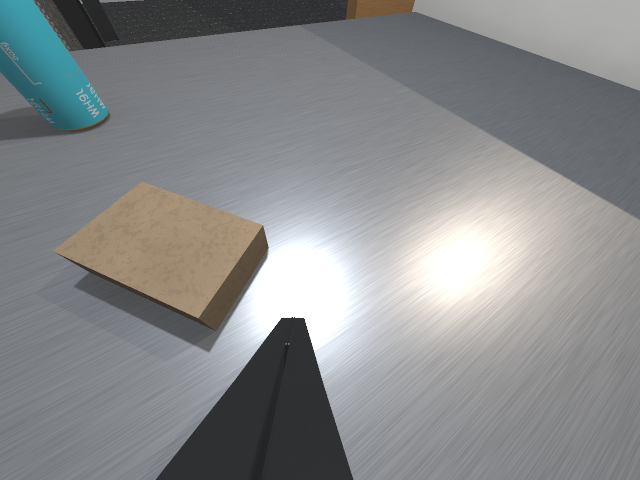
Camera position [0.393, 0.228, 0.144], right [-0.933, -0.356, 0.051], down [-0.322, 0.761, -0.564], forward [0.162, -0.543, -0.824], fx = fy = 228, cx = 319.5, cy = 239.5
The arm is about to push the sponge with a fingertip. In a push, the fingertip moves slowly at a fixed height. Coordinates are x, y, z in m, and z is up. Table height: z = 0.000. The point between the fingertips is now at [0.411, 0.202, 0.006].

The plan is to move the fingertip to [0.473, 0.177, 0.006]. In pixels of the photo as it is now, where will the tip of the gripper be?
[225, 259]

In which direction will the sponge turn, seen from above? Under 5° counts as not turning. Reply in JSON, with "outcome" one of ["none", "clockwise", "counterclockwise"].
{"outcome": "counterclockwise"}
